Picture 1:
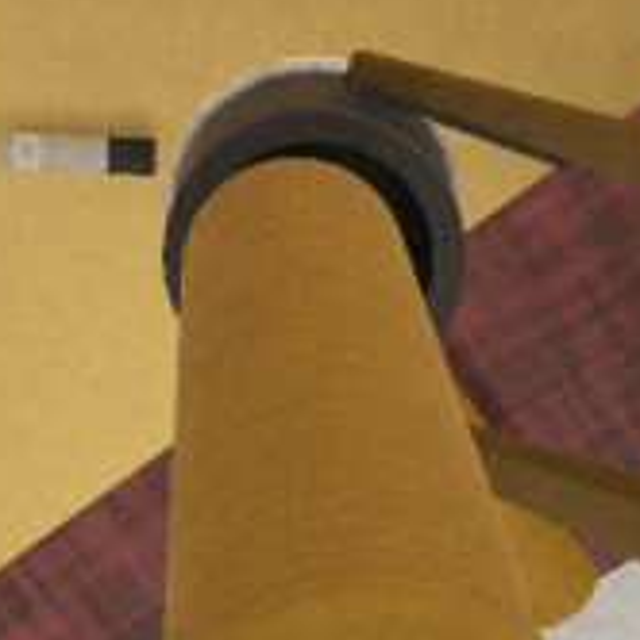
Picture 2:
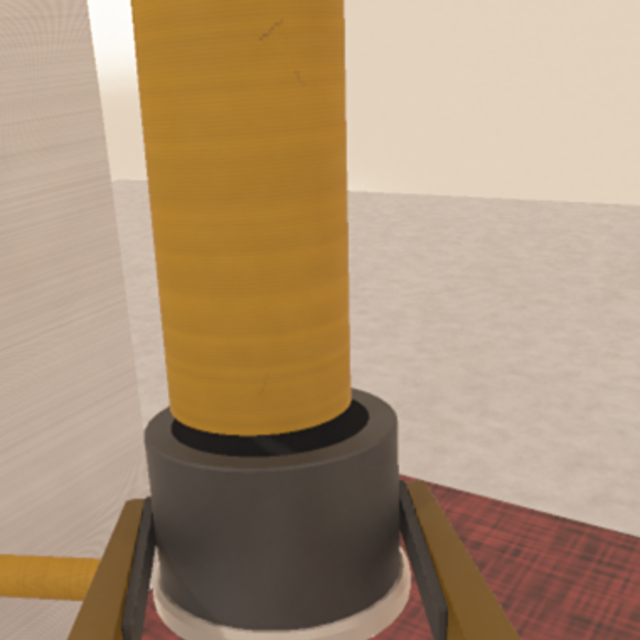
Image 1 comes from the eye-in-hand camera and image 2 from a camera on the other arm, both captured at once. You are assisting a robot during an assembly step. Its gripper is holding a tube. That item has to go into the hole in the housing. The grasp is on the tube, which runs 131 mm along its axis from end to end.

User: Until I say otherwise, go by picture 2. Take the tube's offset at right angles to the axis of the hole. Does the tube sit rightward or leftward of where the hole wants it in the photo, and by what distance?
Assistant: Leftward, 1.3 mm
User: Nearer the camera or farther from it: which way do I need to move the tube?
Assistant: Nearer the camera.
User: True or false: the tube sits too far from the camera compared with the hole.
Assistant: True
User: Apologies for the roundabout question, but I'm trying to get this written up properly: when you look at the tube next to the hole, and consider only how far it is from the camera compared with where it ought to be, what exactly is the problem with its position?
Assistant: It's too far from the camera
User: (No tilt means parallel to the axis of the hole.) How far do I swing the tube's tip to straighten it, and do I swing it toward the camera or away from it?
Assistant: 2°, toward the camera
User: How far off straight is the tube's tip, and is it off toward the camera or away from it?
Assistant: 2°, away from the camera
